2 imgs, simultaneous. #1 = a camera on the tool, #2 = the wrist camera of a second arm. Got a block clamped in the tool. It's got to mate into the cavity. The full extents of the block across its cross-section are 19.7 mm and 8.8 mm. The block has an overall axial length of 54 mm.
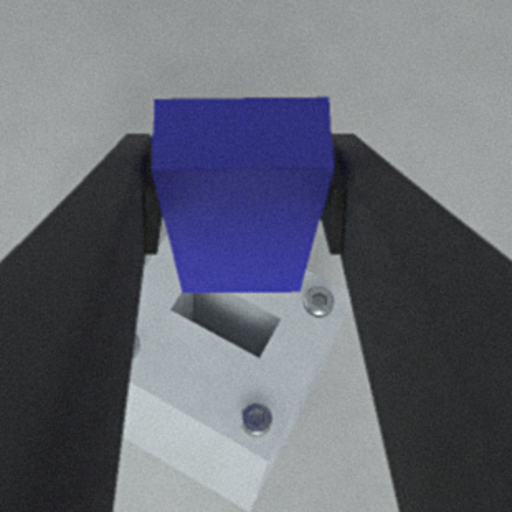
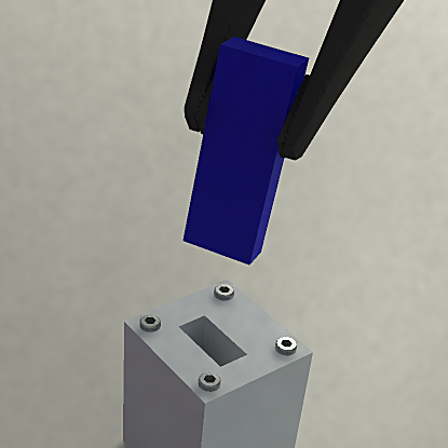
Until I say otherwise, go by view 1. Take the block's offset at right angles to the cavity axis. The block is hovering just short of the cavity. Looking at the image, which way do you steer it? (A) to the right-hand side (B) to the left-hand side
B
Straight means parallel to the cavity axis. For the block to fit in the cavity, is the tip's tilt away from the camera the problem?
Yes
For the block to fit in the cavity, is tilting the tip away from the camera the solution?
No
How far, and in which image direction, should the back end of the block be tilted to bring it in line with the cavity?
2.0° to the right
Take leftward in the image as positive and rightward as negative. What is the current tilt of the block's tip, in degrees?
-2.0°
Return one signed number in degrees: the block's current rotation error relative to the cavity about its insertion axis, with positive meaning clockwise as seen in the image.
-29.3
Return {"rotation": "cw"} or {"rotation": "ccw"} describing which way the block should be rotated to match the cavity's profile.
{"rotation": "cw"}
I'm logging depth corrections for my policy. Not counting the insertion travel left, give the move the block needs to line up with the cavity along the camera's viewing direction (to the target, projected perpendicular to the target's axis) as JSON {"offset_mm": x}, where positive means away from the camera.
{"offset_mm": 4}
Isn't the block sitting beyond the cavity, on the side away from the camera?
No
